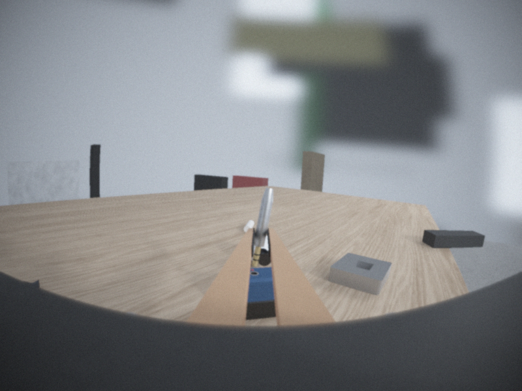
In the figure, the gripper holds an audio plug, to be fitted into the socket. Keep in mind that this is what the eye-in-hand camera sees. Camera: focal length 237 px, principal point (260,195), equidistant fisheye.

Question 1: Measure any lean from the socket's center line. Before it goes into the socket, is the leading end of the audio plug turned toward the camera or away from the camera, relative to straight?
toward

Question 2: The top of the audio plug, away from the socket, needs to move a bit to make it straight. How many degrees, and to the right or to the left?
7.5° to the left

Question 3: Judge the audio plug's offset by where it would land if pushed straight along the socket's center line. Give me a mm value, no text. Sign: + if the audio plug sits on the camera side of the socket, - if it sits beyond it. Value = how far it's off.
5
